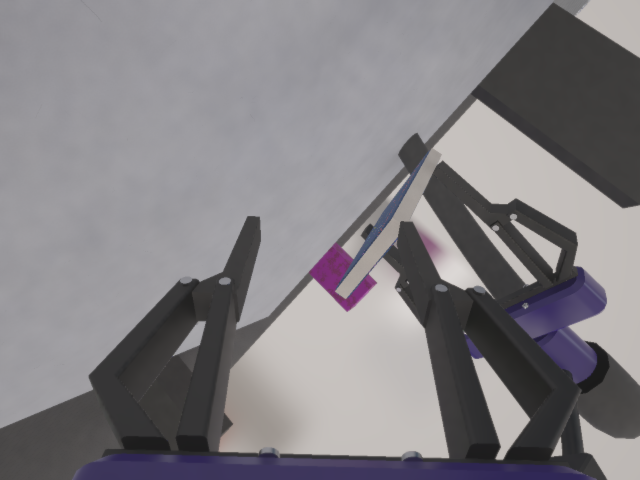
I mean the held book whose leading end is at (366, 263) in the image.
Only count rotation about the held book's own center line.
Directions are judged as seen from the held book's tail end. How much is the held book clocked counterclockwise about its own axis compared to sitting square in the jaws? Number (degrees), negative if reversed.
-10
